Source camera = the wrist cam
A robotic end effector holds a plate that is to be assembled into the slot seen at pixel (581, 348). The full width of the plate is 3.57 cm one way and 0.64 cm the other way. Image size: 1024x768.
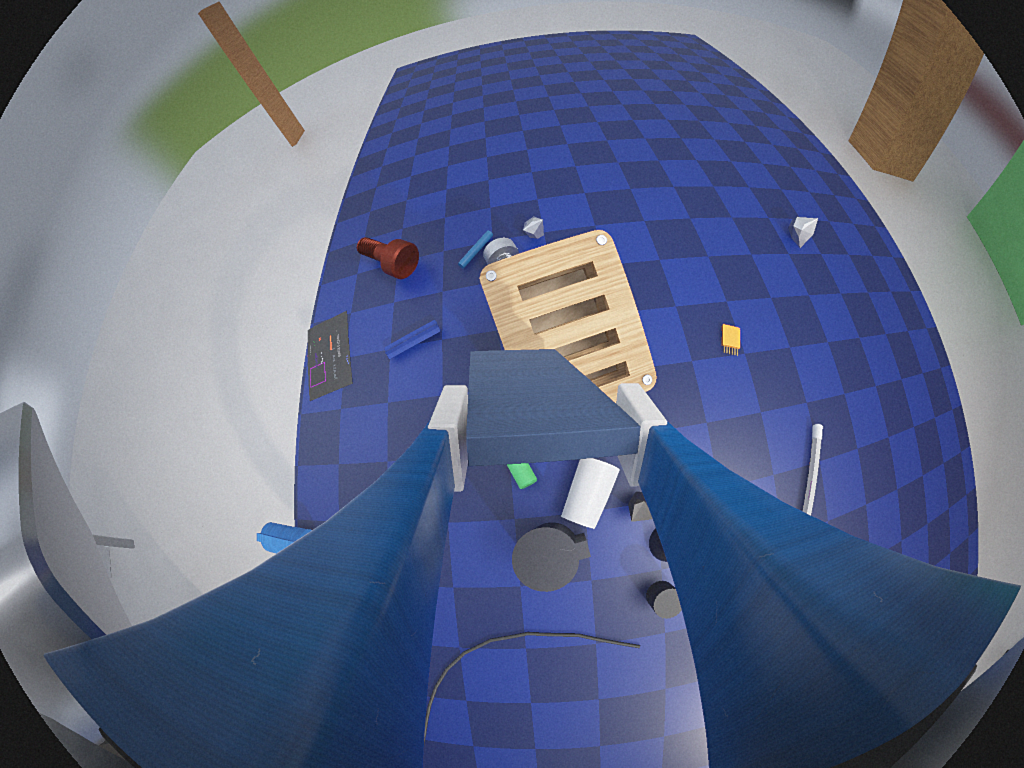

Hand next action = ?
Tilt the plate's back end 6.2 degrees left and 7.4 degrees up in the image, pivoting on its tip. Turn it 18.6 degrees counterclockwise, as seen from its back end. Move the plate 31 mm right and 4 mm up in the image. Then push it straight in.
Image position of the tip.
(513,357)
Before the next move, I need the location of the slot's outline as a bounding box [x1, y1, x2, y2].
[540, 327, 620, 368]
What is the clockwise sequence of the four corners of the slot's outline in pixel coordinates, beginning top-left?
(540,353), (615,327), (620,343), (546,368)
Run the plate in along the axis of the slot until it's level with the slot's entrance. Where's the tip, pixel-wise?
(513,355)
